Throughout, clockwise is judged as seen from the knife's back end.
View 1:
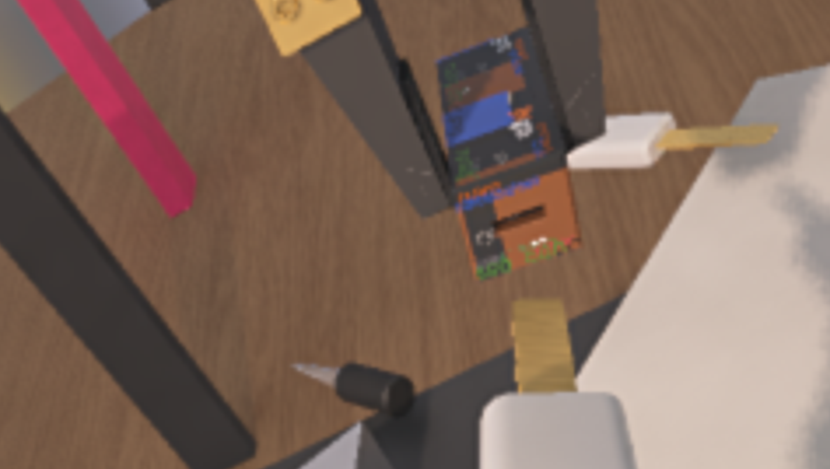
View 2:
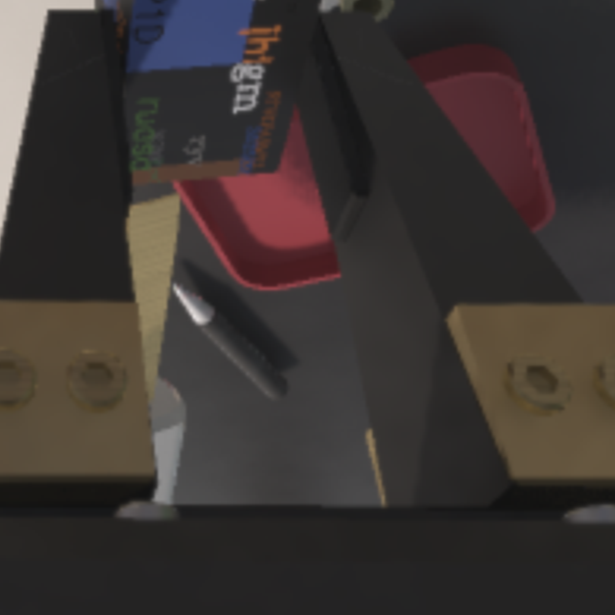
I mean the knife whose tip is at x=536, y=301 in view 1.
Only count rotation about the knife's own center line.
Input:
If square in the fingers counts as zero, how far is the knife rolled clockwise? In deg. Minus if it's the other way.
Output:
-3

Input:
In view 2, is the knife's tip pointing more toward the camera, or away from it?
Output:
toward

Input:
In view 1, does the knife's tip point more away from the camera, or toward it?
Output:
away
